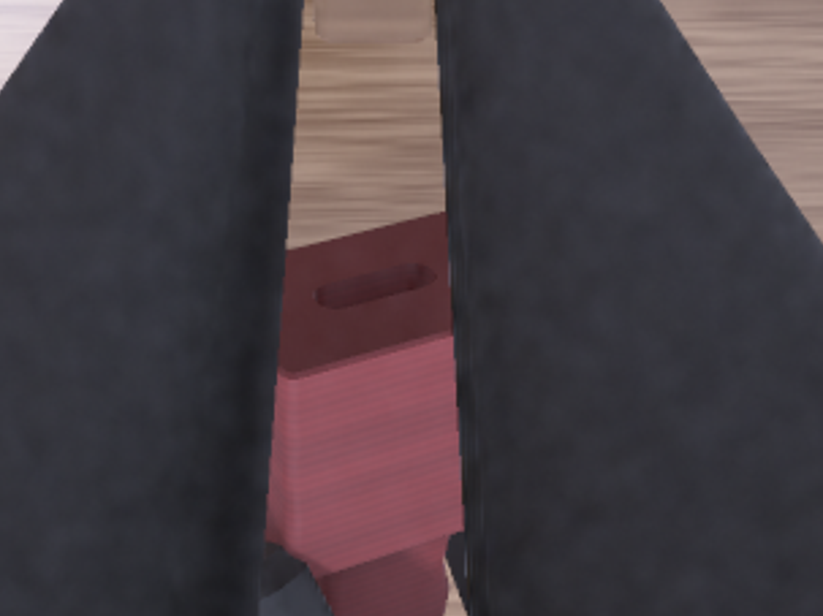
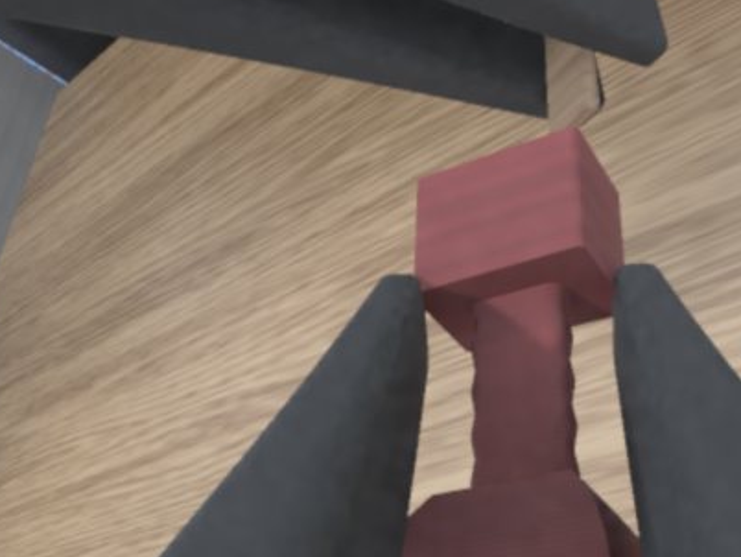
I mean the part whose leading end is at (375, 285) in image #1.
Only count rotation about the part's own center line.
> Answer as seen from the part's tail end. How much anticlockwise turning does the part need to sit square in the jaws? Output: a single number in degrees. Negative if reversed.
-23
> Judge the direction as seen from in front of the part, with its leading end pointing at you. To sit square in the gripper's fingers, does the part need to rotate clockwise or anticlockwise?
Anticlockwise
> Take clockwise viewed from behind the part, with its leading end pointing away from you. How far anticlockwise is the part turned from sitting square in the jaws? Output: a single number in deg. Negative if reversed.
23
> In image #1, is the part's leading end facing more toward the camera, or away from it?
Toward
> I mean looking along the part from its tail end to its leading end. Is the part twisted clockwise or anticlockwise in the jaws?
Anticlockwise
